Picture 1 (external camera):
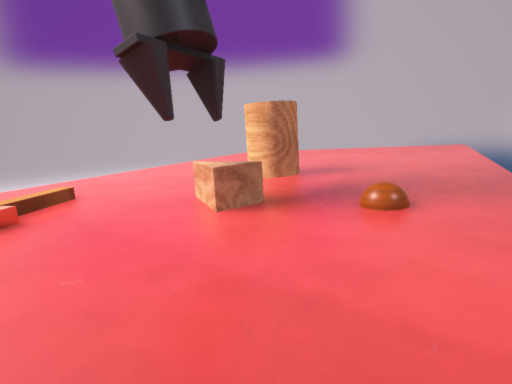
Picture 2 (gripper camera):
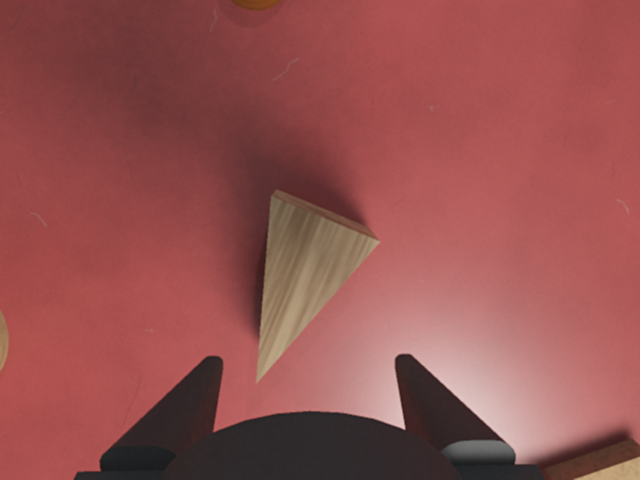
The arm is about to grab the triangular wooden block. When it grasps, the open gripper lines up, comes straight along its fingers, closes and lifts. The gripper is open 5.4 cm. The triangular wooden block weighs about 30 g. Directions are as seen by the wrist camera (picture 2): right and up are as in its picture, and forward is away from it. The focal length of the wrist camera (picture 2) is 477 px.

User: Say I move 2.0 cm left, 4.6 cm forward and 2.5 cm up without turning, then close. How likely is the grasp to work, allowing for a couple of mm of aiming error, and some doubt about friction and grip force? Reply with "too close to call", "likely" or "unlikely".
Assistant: unlikely
